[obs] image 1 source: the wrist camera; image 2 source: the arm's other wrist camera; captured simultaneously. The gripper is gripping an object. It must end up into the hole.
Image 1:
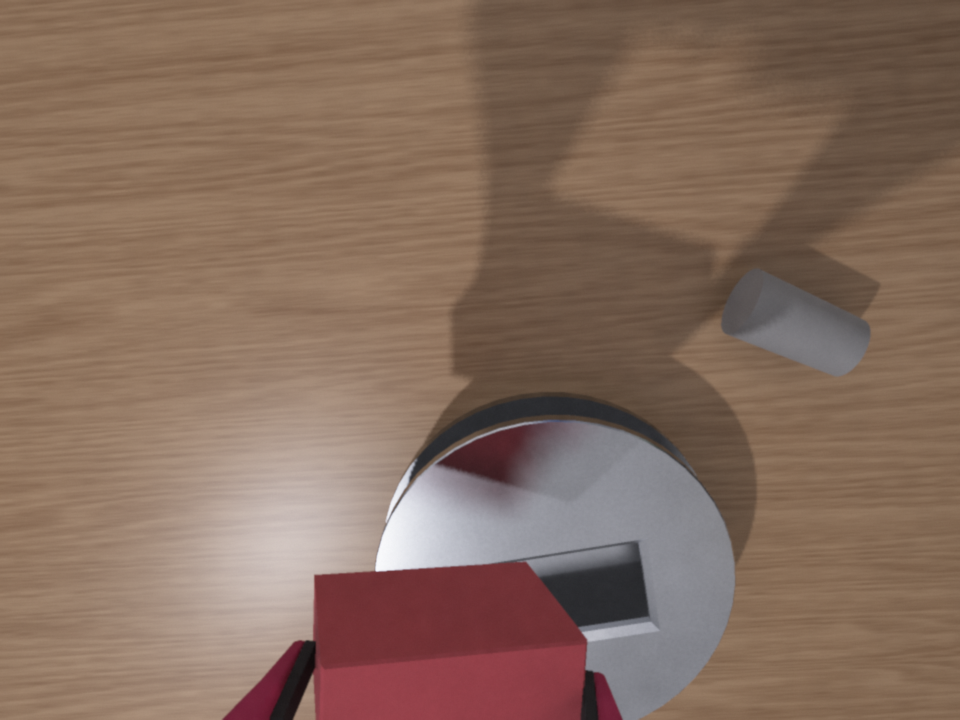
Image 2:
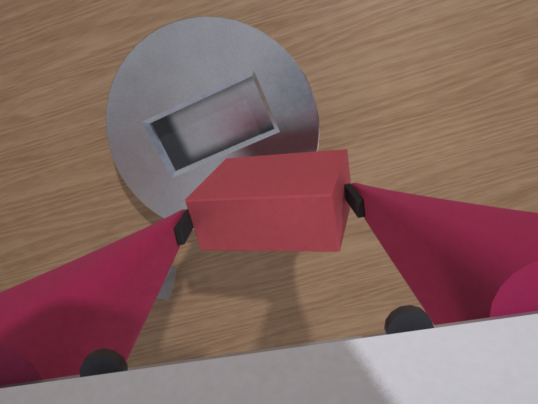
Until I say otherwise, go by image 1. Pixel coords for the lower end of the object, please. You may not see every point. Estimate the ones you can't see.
[422, 608]
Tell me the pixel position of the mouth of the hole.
[551, 601]
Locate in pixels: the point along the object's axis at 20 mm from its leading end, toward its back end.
[439, 655]
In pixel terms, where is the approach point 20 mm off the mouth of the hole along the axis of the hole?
[557, 647]
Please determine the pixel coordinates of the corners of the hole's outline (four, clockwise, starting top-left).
[448, 576], [641, 546], [652, 626], [466, 654]
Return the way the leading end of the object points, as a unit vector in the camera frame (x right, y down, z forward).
[-0.26, -0.13, 0.96]
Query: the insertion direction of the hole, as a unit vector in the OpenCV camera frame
[0.01, -0.26, 0.97]
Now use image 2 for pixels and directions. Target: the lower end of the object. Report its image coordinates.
[288, 177]
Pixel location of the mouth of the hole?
[210, 126]
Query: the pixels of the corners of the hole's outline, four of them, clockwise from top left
[147, 124], [251, 76], [274, 129], [173, 173]
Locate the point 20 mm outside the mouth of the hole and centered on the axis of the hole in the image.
[201, 133]
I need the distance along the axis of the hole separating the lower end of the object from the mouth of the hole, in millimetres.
37
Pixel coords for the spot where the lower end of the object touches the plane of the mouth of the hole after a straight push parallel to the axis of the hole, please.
[288, 157]
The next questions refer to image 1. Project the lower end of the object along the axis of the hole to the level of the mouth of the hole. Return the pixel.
[434, 529]
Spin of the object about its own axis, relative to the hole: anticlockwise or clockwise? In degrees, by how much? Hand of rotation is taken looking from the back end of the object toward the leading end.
14° clockwise
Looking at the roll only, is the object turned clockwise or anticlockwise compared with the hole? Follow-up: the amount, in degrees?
14° clockwise
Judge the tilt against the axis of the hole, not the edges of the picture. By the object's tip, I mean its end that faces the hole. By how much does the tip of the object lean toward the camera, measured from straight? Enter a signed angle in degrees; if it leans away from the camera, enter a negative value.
-7°
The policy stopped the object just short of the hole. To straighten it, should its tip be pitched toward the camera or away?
Its tip should be pitched toward the camera.
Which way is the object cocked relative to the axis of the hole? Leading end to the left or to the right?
Left
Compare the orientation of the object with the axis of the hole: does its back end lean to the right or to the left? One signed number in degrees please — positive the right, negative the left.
+16
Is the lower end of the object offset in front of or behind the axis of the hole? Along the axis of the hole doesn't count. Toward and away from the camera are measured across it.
In front
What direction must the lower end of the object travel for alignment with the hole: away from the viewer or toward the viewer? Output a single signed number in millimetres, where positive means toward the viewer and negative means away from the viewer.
-23
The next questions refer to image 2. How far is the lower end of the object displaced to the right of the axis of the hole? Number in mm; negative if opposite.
+37
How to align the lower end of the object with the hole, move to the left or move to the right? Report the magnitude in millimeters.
37 mm left
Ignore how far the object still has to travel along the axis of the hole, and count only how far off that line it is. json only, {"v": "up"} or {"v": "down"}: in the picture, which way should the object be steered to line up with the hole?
{"v": "up"}
